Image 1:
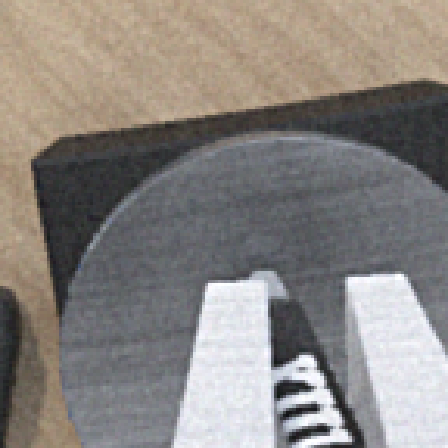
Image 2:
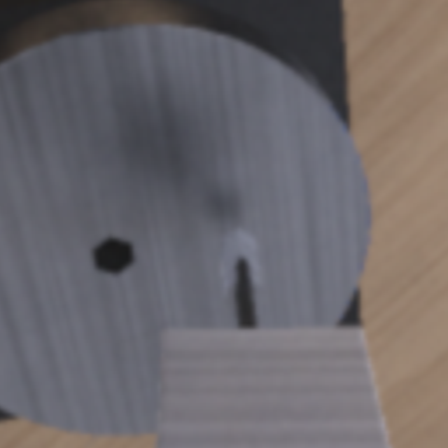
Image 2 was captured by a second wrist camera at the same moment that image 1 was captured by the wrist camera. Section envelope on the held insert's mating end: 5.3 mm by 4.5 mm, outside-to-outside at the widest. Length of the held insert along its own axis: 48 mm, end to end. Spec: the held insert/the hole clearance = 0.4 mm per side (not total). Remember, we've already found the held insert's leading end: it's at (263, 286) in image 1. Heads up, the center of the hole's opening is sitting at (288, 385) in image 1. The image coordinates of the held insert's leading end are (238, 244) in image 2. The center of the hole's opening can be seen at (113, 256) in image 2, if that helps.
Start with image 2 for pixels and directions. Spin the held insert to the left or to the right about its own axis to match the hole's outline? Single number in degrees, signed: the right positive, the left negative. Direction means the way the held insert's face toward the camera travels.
-6
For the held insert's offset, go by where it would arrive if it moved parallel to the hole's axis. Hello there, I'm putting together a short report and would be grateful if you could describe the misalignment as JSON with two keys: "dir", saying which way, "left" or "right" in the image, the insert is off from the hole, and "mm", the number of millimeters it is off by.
{"dir": "right", "mm": 16.4}
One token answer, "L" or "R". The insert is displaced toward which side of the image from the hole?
R
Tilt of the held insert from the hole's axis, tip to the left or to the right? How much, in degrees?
7° right
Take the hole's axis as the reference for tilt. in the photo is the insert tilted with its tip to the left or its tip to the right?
right
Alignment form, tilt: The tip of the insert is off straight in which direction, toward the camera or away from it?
The tip is off straight by 4° toward the camera.
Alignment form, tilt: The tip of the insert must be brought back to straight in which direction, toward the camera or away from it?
The tip must be brought back 4° away from the camera.
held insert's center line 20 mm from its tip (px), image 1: (286, 342)
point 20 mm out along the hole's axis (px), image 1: (299, 435)
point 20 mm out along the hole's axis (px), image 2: (128, 344)
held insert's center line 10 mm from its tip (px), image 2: (243, 292)
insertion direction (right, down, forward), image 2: [-0.16, -0.57, 0.80]
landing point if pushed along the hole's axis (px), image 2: (231, 225)
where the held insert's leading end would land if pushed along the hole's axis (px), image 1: (261, 277)
